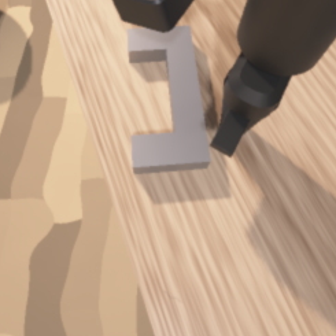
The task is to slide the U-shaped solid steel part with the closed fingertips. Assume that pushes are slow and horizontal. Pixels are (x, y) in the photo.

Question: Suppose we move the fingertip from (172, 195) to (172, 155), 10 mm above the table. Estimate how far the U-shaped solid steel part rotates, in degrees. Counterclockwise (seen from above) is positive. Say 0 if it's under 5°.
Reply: 0

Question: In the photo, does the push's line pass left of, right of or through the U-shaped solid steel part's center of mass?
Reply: Through it
